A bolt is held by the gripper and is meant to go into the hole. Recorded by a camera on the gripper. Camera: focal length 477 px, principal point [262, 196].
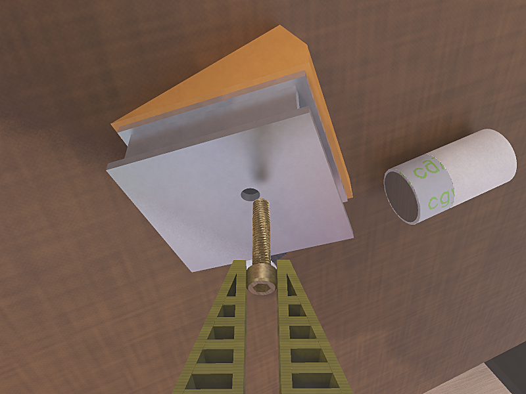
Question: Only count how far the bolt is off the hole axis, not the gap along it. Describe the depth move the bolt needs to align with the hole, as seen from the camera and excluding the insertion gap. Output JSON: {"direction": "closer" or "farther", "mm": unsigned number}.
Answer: {"direction": "farther", "mm": 2}
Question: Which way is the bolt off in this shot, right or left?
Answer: It's off to the right.
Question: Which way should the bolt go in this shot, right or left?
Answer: It should go left.
